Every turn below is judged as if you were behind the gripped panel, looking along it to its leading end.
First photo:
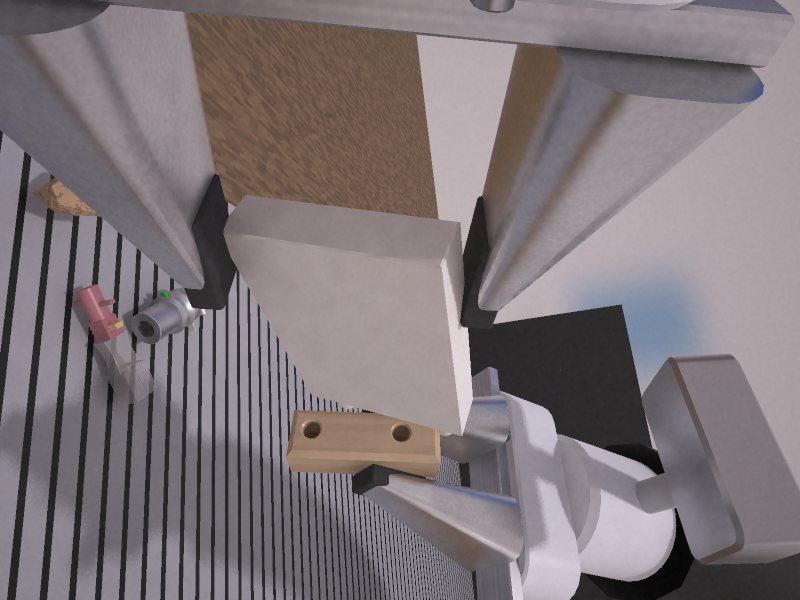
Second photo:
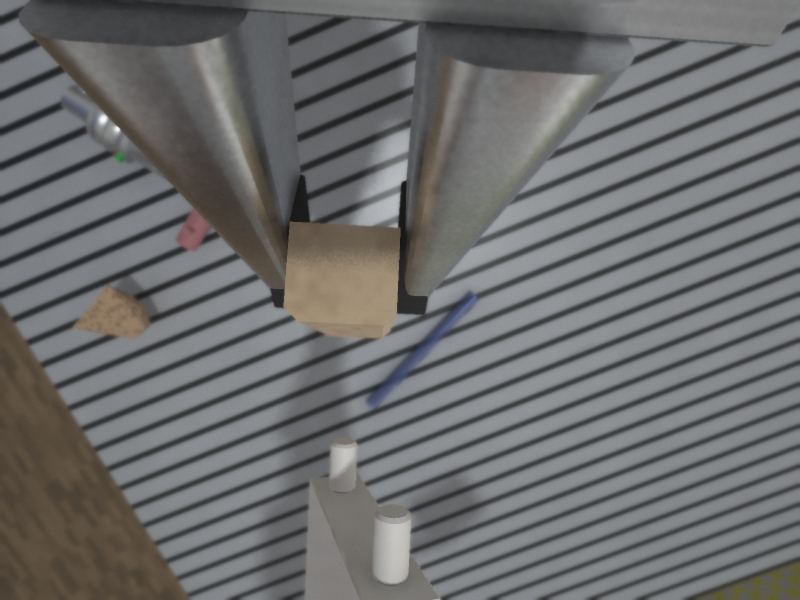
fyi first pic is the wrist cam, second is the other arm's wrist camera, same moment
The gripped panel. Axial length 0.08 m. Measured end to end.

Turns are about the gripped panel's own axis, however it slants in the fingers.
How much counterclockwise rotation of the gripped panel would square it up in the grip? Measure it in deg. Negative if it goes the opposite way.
18
